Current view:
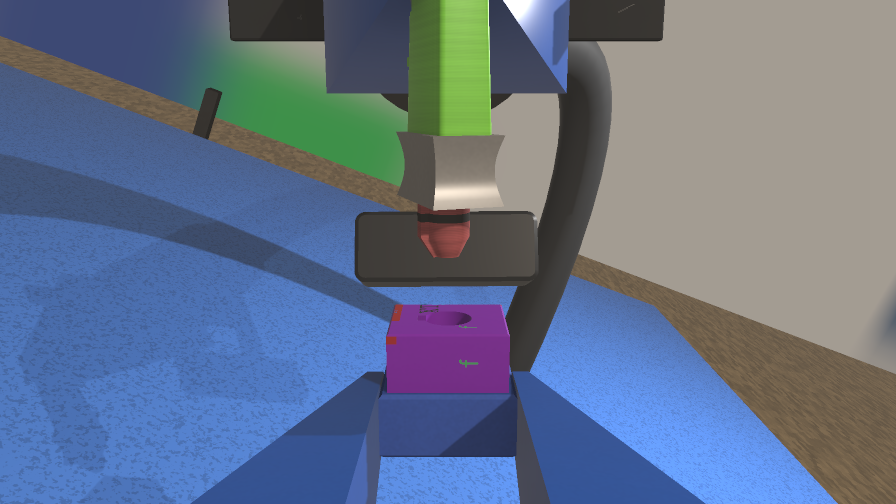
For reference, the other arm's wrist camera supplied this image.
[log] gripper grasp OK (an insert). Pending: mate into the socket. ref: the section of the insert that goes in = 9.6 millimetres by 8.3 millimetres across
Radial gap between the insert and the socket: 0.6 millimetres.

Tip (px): (447, 255)
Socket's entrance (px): (447, 318)
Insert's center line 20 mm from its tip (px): (447, 147)
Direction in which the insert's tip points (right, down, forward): [0.00, 0.98, 0.21]
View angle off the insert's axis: 78°
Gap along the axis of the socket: 13.7 mm
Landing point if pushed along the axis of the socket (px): (447, 325)
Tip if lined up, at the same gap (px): (447, 250)

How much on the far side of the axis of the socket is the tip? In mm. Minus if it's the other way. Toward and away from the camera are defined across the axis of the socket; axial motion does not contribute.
-4.6

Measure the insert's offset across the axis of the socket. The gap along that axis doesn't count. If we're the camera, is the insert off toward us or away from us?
toward us

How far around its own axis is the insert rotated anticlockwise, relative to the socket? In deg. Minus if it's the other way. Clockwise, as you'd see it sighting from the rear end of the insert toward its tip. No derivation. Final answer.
20

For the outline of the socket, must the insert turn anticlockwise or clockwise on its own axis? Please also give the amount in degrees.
20° clockwise
